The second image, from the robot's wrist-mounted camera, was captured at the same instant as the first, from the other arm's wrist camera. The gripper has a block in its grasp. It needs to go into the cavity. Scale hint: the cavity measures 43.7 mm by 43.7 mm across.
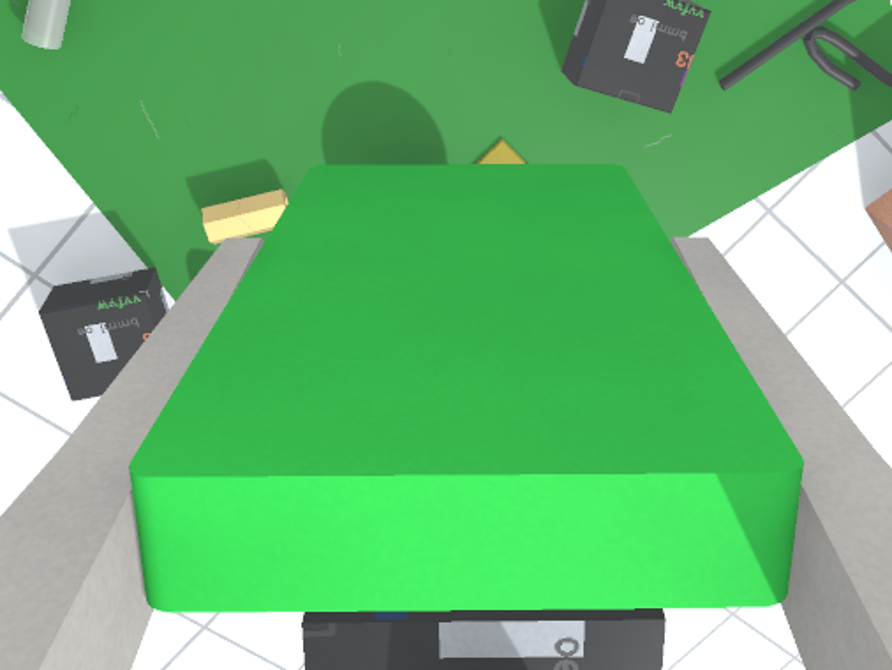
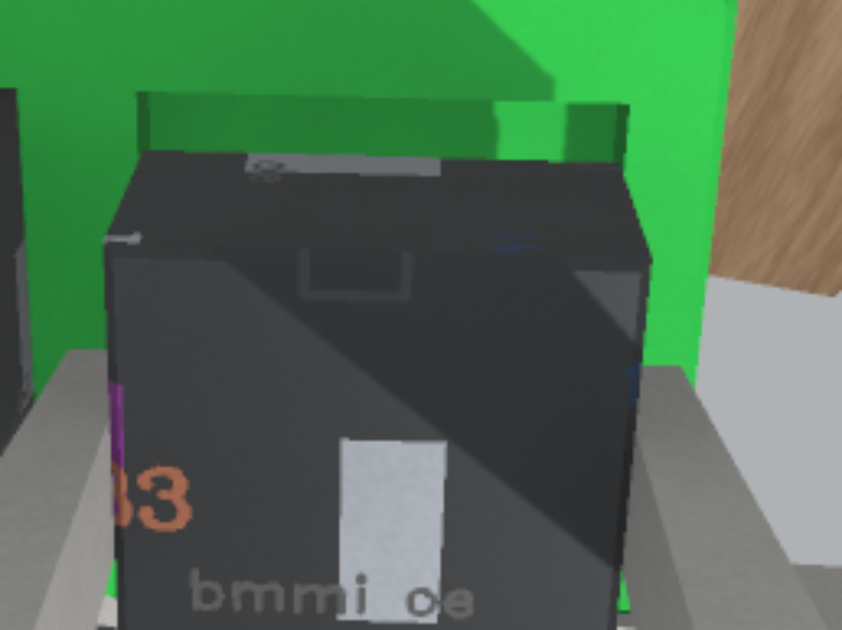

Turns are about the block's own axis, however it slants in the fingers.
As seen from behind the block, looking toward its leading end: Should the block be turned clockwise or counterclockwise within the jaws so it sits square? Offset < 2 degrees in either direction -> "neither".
neither
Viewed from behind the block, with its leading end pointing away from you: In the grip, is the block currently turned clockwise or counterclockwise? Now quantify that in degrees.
0 degrees
